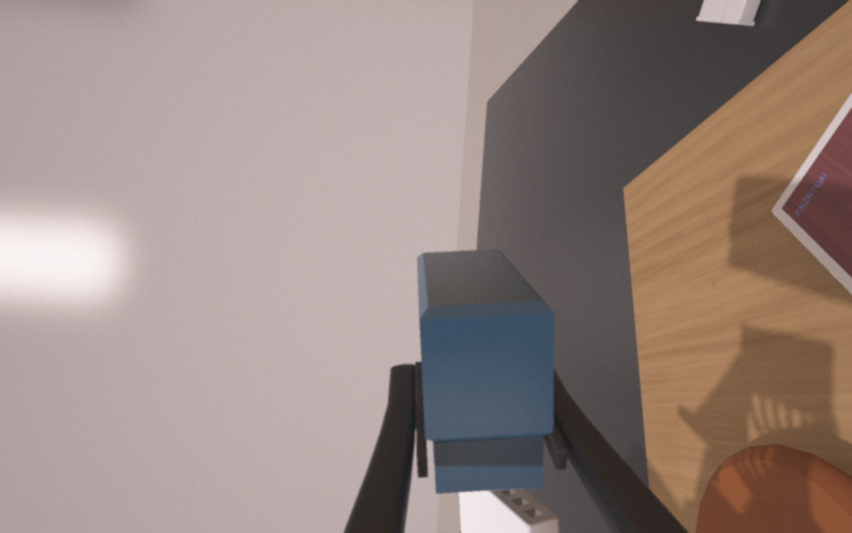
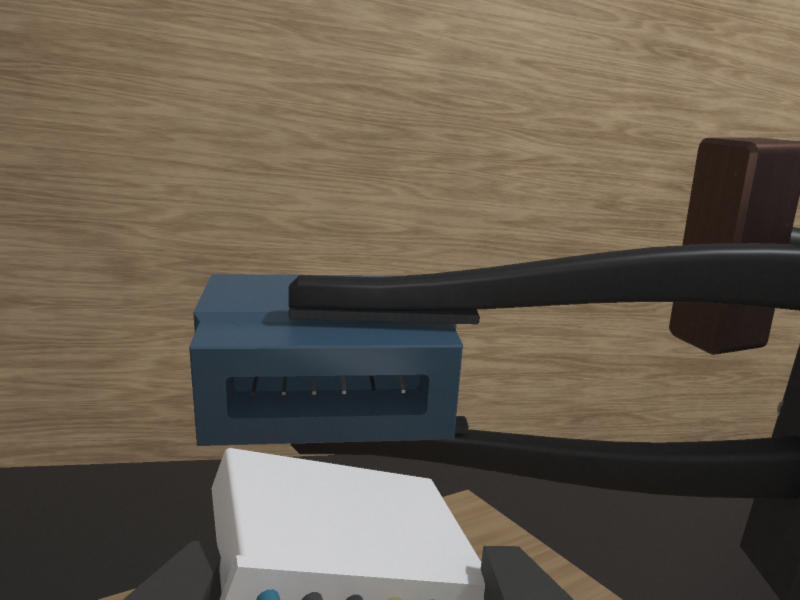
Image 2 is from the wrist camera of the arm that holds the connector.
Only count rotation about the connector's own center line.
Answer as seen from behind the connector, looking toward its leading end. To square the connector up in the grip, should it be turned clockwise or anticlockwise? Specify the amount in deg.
Anticlockwise, 19°

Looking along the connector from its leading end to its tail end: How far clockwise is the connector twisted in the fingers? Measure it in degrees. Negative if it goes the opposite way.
-19

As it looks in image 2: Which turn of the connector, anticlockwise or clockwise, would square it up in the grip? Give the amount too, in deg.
Anticlockwise, 19°

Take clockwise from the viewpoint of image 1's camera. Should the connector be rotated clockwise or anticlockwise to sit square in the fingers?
Clockwise

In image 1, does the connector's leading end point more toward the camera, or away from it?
Toward
